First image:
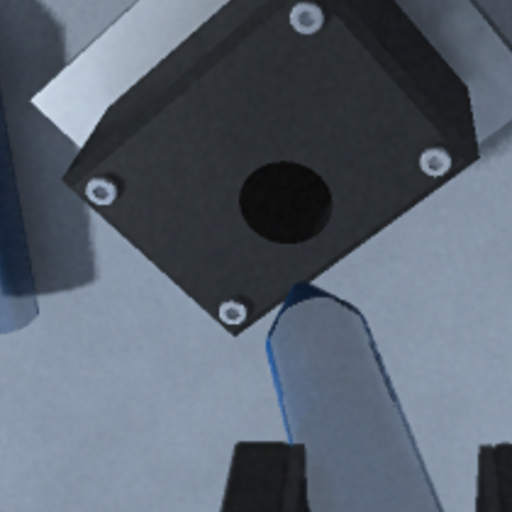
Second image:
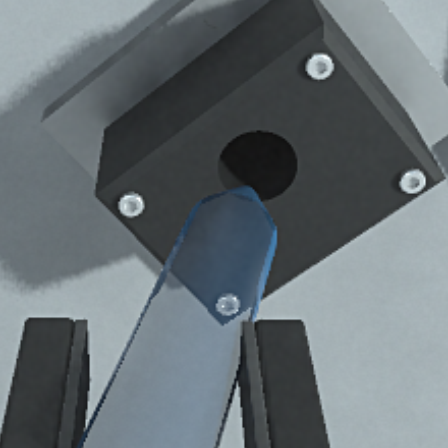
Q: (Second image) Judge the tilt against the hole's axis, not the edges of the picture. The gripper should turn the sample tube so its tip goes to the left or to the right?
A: So the tip goes to the left.

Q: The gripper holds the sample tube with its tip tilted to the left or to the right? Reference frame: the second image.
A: The tip is tilted to the right.

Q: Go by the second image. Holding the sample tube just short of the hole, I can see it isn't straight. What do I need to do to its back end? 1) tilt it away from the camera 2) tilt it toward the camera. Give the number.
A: 1

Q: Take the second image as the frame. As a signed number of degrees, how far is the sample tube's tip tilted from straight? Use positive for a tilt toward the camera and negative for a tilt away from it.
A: -3°

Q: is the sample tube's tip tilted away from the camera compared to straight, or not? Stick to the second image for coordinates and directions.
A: yes

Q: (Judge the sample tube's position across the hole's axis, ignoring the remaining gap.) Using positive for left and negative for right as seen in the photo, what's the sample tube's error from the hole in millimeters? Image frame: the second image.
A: +3.2 mm

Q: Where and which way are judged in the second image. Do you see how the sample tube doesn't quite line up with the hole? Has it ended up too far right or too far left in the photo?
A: It's ended up too far left.

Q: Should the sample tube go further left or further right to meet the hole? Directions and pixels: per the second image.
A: right

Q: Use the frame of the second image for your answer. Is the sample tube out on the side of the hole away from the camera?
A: No

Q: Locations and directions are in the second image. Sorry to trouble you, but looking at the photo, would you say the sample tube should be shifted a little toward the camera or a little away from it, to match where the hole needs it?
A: away
